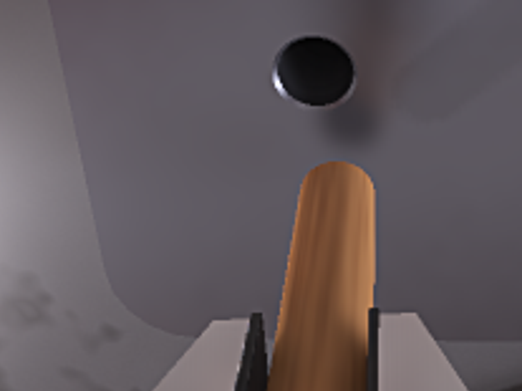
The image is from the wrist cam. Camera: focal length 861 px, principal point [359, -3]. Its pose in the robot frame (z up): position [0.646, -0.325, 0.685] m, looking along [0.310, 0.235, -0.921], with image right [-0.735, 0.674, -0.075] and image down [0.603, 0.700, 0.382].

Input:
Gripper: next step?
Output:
Swing the grasped pin's back end 2.0° to the left and 5.8° further from the camera, pivoting on its tip. Shift the grasped pin 5.4 mm to the left and 10.4 mm nearer to the camera. Then slide it straight in.
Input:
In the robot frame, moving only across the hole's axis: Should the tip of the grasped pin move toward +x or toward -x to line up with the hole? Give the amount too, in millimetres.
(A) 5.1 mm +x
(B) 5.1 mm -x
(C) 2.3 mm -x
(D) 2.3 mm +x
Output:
B
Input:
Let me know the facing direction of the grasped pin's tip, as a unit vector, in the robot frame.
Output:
[0.10, 0.03, -0.99]
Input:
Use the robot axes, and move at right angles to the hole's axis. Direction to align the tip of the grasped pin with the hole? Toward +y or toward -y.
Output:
-y
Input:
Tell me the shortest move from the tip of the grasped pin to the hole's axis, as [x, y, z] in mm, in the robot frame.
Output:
[-5.1, -10.5, 0.0]
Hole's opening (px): [314, 74]
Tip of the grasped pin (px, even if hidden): [337, 191]
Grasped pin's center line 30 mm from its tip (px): [321, 379]
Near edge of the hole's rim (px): [321, 40]
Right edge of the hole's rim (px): [352, 82]
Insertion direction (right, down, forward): [0.08, -0.38, 0.92]
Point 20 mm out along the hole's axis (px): [289, 169]
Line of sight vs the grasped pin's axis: 30.0°
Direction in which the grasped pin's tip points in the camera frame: [0.02, -0.30, 0.95]
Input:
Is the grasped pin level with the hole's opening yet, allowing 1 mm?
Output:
No
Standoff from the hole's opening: 7.3 mm
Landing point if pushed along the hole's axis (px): [343, 156]
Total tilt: 6.1°
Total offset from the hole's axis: 11.7 mm
